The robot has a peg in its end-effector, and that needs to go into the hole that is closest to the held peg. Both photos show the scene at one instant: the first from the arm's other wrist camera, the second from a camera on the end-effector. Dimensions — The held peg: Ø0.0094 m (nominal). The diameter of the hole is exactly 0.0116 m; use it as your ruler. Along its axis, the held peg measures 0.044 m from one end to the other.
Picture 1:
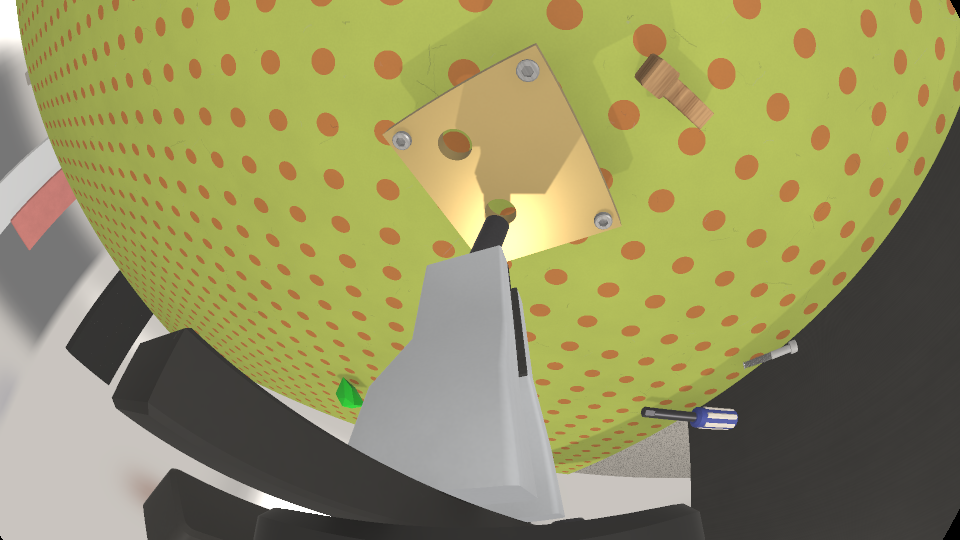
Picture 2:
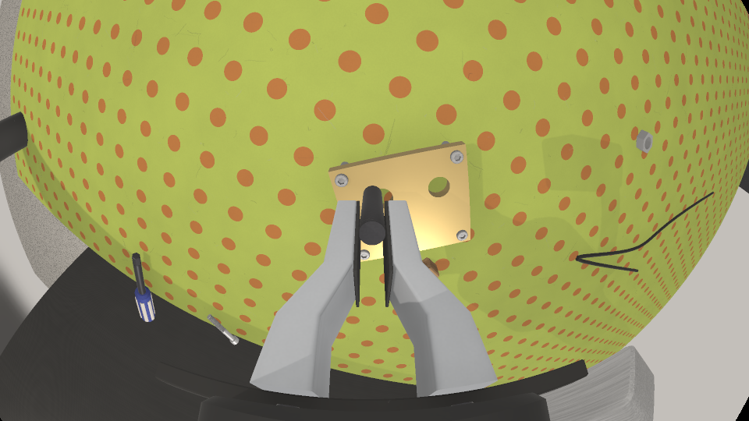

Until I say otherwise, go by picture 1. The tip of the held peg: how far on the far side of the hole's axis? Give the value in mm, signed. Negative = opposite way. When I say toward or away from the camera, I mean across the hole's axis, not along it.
5.6
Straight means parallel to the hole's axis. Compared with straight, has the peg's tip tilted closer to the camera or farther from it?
Closer to the camera.
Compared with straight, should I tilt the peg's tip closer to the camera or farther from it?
Farther from the camera.
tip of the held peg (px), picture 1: (496, 224)
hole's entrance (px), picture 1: (500, 212)
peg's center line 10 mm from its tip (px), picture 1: (489, 242)
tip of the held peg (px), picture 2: (372, 194)
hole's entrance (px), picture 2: (381, 198)
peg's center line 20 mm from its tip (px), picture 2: (372, 209)
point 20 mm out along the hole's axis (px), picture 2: (383, 219)
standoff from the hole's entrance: 0.8 mm
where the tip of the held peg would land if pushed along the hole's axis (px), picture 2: (372, 193)
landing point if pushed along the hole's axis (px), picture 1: (497, 223)
